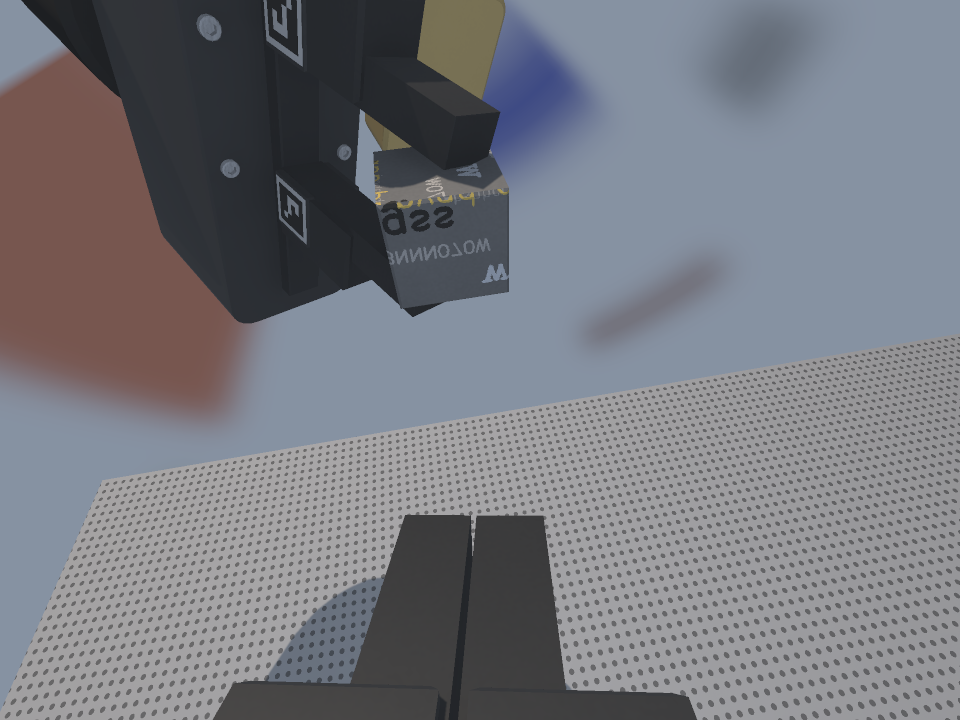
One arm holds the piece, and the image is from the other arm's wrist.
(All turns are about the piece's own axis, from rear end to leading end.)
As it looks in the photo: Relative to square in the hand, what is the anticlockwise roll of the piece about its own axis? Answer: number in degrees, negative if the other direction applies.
18

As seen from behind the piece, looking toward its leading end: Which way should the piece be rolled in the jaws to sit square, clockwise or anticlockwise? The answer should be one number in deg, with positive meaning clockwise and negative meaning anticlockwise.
-18
